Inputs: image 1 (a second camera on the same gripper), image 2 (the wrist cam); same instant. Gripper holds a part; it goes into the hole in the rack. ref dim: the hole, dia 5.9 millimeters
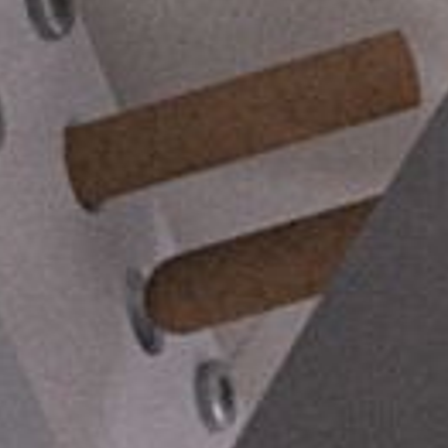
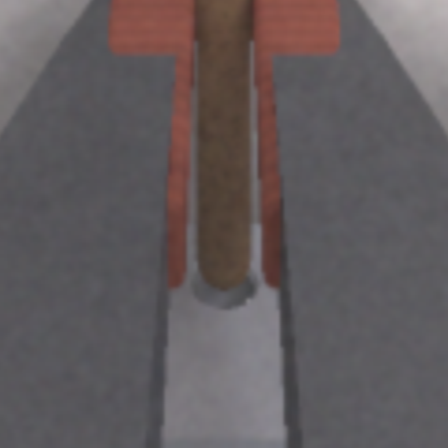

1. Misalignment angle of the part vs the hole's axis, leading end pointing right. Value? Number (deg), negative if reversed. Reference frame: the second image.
0
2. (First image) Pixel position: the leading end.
[147, 304]
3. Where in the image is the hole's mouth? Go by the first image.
[145, 306]
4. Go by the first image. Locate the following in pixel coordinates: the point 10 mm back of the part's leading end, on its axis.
[279, 265]
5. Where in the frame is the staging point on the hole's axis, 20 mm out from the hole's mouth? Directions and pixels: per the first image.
[412, 228]
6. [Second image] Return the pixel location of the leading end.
[224, 282]
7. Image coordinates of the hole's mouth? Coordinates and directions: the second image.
[224, 283]
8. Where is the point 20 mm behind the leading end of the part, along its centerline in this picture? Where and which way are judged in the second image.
[224, 108]
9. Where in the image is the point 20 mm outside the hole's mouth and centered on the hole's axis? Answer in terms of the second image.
[225, 109]
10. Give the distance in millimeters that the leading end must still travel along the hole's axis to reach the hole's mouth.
0.2 mm
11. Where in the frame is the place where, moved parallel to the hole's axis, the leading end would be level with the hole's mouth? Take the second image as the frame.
[223, 283]
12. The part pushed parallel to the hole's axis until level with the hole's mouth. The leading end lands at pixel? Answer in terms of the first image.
[145, 305]
